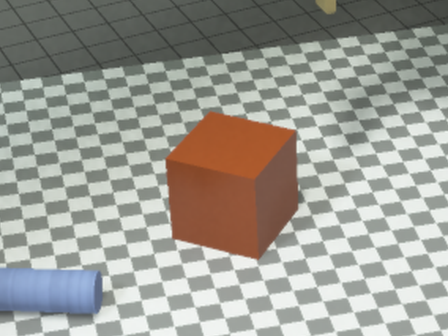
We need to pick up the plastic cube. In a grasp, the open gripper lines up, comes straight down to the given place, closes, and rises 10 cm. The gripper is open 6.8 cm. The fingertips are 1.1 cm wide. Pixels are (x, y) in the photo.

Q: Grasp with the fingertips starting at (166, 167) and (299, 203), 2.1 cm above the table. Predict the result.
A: It's held firmly, and lifts cleanly.
